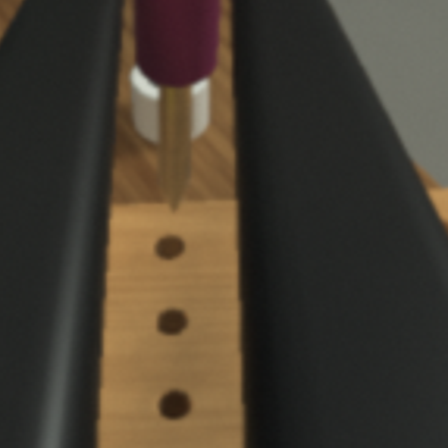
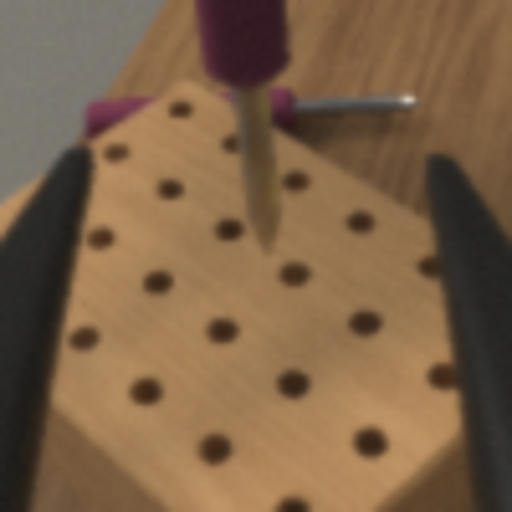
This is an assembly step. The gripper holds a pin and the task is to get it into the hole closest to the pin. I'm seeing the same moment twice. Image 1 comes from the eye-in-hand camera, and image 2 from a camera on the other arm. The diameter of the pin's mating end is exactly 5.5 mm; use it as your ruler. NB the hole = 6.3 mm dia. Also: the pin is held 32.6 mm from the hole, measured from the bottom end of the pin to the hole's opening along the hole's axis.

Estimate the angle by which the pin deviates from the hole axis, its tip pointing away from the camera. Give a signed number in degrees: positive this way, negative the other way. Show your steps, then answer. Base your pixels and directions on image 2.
If it were straight, the pin would be seen about 44° from end-on
It's seen about 49° from end-on
Its top leans 49 - 44 = 5° further from the camera, so its tip points nearer to the camera
=> -5
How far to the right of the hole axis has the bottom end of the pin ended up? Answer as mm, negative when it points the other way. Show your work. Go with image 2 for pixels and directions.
Tip at (268, 255), hole at (294, 383)
Gap along the axis ≈ 32.6 mm
Pushed straight in, it lands at (288, 378)
Its miss has a component of 4.9 px to the left
Scale that way ≈ 5.43 px/mm
Offset = 4.9 / 5.43 = 0.9 mm
=> -0.9
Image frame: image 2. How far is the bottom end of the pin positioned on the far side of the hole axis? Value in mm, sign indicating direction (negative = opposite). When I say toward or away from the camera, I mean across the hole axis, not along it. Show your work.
Image 2: tip at (268, 255), hole at (294, 383)
Image 1: tip at (173, 211), hole at (170, 321)
Let g be the gap along the axis, d the offset away from image 2's camera, and s the offset to the right in image 2
s ≈ -0.9 mm
In image 2 it looks 21.3 mm out along the axis: 0.62 g + 0.79 d = 21.3
In image 1 it looks 19.3 mm out along the axis: 0.6 g - 0.5 d - 0.62 s = 19.3
Solving: g = 32.5 mm, d = 1.5 mm
=> 1.5
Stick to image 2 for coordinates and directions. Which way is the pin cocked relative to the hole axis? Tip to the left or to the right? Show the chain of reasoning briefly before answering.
Tip at (268, 255)
30 mm back along its center line: (251, 103)
If it were straight, that would be at (246, 113)
The difference has a component of 6.5 px to the right
At about 6.86 px/mm, that's 6.5 / 6.86 = 0.9 mm
Its top leans asin(0.9 / 30) = 2° that way, so its tip points to the left
=> left
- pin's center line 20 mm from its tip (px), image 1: (174, 134)
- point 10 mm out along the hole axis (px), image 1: (168, 290)
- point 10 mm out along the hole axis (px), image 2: (288, 349)
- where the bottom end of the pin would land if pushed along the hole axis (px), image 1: (179, 321)
